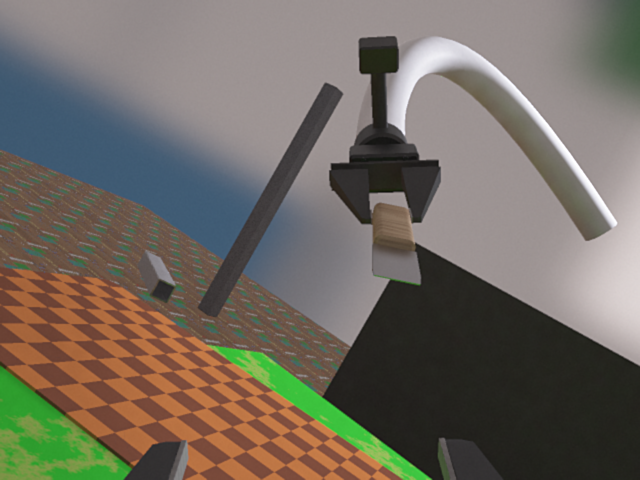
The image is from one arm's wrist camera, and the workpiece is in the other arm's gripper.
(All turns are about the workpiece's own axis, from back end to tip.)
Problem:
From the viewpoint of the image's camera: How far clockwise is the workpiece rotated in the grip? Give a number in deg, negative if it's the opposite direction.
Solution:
13
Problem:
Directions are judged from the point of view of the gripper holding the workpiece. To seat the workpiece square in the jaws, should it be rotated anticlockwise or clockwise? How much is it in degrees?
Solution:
Clockwise, 13°
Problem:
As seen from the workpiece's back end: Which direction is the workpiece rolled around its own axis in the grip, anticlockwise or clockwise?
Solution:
Anticlockwise
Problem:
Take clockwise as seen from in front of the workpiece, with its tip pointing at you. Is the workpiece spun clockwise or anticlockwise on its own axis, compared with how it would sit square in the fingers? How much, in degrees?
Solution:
Clockwise, 13°
